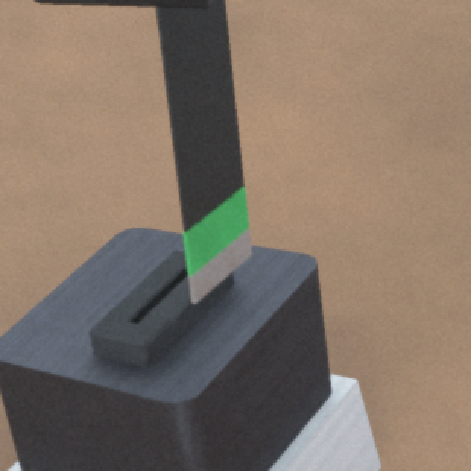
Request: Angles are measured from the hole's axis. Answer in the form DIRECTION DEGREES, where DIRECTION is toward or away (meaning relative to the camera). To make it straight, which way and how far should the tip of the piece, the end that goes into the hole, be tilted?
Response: away 3.2

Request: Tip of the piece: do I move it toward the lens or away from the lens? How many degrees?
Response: Away from the lens, 3.2°

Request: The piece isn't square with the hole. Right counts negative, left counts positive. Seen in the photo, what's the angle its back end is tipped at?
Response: -2.3°

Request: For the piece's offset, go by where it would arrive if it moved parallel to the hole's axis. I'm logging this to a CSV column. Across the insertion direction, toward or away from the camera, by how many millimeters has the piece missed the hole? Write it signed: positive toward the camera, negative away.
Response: 17

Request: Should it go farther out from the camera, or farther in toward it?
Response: Farther out from the camera, 17 mm.

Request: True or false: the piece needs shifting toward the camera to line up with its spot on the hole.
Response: False

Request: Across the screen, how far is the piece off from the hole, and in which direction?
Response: 9 mm to the right
